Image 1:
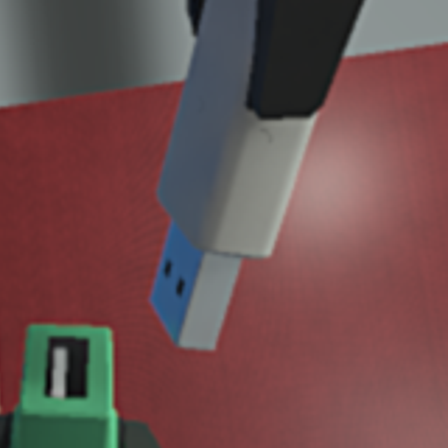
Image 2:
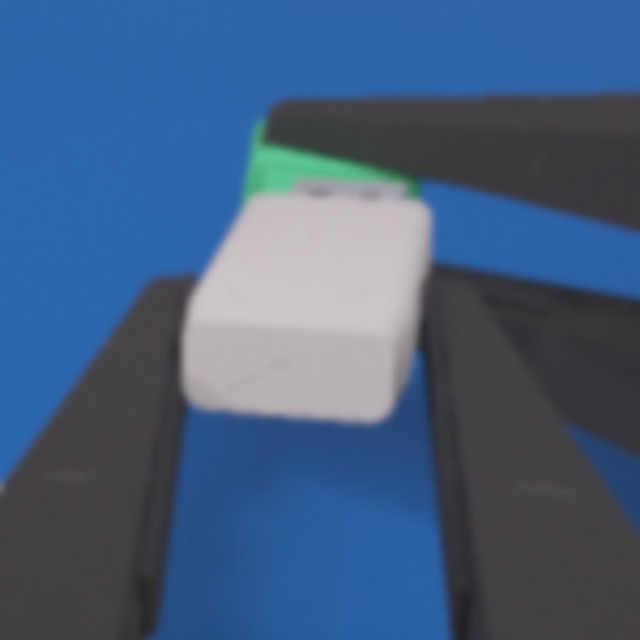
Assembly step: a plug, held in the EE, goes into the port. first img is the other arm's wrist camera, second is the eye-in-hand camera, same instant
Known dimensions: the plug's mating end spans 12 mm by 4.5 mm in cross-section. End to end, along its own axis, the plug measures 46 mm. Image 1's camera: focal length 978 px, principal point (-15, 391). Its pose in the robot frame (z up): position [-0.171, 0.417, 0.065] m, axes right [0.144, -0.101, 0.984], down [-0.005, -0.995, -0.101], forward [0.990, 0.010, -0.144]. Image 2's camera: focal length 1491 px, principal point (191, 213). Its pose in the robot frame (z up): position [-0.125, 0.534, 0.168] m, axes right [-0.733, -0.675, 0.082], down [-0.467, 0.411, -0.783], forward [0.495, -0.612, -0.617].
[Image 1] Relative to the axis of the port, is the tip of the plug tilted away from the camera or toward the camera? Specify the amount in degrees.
Toward, 9.8°
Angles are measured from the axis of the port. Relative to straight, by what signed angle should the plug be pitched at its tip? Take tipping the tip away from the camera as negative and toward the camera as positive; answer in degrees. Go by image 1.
-9.8°
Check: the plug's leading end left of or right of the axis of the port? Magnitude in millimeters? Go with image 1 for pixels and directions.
Right, 12.6 mm
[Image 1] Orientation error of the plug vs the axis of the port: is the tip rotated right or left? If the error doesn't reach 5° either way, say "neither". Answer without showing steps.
Left
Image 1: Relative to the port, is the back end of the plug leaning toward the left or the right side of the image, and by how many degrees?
Toward the right side, 8.8 degrees
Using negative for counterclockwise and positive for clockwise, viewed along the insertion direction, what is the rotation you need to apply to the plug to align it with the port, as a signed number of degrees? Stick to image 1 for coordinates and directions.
+10.2°
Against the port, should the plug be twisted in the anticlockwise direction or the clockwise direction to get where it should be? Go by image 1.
clockwise
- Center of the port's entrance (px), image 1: (67, 366)
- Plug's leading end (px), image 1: (179, 325)
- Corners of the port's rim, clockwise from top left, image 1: (47, 335), (89, 337), (88, 399), (43, 397)
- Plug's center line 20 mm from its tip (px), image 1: (229, 154)
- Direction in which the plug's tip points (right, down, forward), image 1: [-0.16, 0.86, 0.48]
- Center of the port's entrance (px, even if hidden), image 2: (329, 268)
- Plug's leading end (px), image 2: (351, 200)
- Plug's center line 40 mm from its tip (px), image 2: (297, 341)
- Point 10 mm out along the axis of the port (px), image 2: (330, 314)
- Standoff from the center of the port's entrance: 6.4 mm
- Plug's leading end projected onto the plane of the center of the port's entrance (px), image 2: (350, 172)
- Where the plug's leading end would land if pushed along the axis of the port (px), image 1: (174, 370)
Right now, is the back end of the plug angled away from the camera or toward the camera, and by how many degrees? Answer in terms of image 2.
Toward the camera, 11.1 degrees
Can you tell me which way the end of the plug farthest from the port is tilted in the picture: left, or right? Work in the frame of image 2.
Left
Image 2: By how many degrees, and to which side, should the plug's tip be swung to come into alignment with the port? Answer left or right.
7.1 degrees, left
